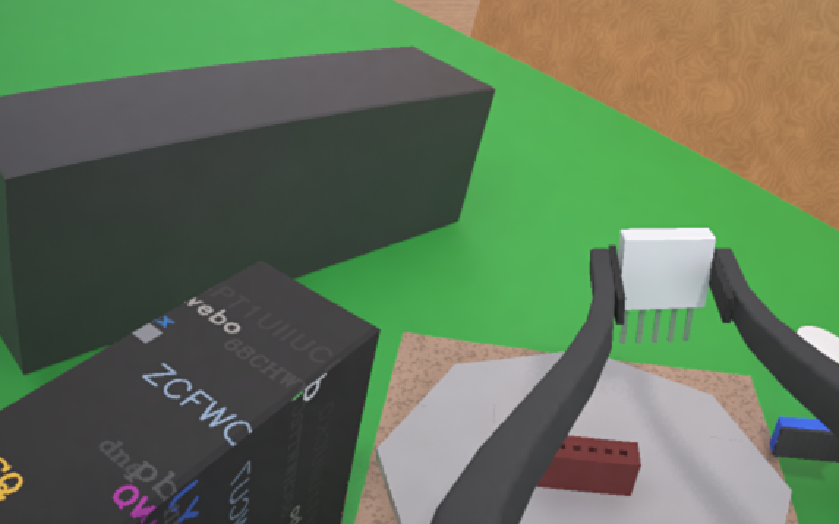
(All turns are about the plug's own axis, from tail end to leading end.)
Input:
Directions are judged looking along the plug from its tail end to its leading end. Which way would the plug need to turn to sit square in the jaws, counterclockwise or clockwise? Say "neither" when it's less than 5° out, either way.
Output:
Clockwise
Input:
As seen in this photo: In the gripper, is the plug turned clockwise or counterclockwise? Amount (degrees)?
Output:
7.1° counterclockwise
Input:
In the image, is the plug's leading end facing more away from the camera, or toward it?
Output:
Away
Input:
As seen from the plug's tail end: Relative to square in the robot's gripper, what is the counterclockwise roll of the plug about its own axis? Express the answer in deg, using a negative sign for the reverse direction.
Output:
+7.1
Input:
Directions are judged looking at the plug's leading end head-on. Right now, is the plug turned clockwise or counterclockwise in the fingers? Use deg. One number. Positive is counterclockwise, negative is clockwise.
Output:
-7.1
